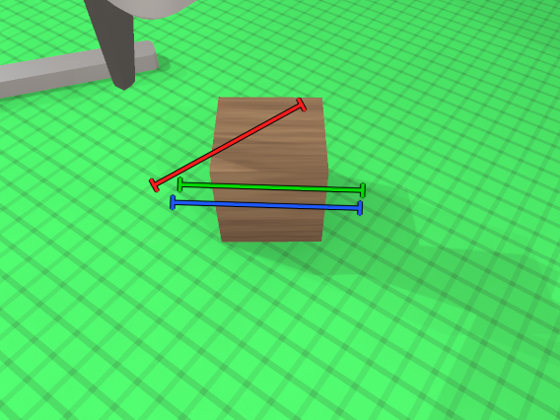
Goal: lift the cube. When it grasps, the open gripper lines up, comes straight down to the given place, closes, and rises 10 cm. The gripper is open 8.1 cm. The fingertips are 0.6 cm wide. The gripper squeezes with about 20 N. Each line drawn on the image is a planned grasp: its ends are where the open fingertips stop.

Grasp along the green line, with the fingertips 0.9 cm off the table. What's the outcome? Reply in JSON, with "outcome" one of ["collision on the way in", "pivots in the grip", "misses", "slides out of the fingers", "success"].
{"outcome": "success"}
